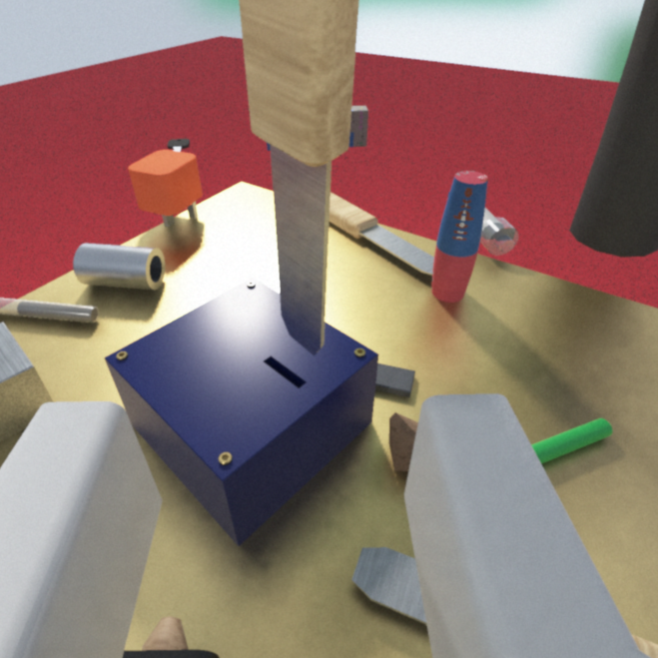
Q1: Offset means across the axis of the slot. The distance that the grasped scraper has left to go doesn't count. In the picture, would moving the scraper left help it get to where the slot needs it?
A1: Yes
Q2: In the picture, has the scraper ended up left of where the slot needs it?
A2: No
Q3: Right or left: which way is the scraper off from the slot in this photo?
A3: It's off to the right.
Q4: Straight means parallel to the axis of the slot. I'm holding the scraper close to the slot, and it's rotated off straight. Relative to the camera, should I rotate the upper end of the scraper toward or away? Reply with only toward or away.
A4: away
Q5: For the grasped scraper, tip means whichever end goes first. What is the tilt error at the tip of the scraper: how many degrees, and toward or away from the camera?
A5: 10° away from the camera
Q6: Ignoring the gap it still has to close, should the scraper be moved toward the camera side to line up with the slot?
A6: No
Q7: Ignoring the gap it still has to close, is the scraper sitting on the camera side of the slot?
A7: Yes
